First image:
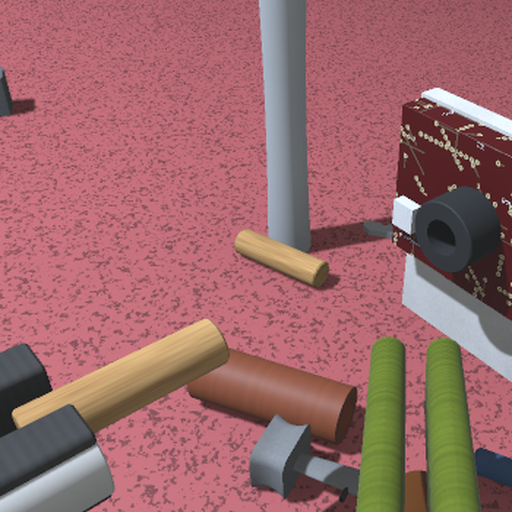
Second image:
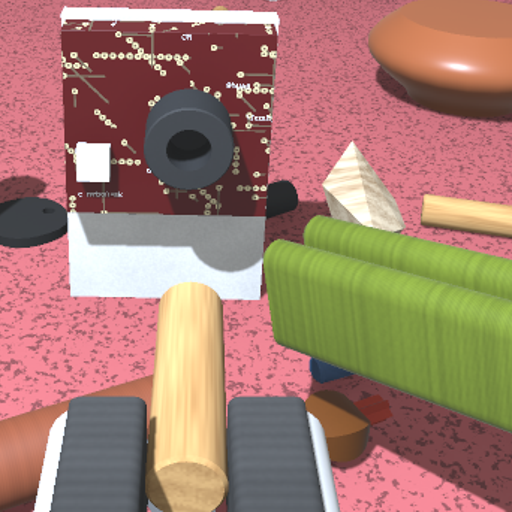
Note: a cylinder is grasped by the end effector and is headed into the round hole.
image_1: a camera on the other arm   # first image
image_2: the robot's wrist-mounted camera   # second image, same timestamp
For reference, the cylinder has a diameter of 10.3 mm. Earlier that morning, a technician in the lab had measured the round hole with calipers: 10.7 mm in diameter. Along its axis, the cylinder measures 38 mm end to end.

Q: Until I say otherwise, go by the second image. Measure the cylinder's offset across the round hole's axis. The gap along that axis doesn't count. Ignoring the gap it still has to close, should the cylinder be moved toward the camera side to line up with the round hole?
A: No
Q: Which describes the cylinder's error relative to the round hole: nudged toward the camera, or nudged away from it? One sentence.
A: It's nudged toward the camera.
